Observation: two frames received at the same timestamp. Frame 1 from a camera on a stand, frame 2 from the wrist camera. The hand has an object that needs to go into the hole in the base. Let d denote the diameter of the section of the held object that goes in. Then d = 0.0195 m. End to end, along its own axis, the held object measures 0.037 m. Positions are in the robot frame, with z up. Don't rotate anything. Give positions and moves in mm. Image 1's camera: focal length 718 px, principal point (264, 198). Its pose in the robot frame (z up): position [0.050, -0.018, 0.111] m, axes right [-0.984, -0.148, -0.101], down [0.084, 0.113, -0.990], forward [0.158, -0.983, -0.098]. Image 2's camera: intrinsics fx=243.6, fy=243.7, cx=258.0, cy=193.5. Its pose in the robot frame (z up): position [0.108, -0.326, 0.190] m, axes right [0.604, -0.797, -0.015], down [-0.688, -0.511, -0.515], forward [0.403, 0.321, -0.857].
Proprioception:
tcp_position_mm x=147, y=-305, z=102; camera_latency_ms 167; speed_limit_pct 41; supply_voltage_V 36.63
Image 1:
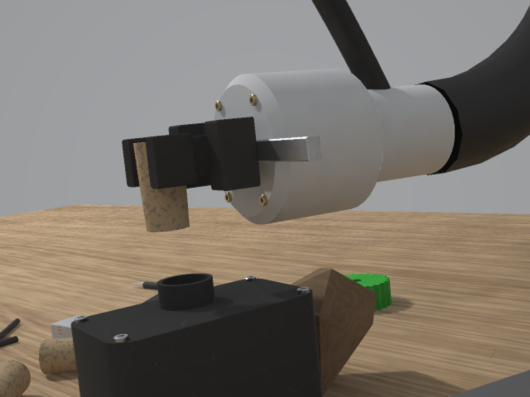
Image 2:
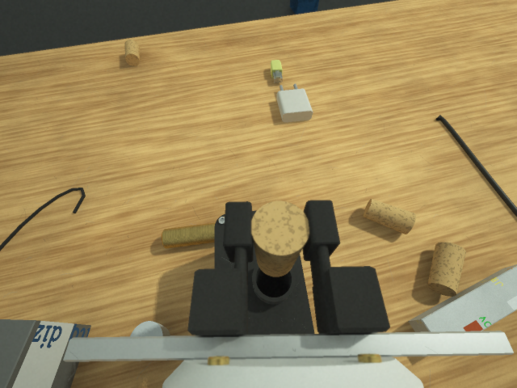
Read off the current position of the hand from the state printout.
x=147, y=-305, z=102
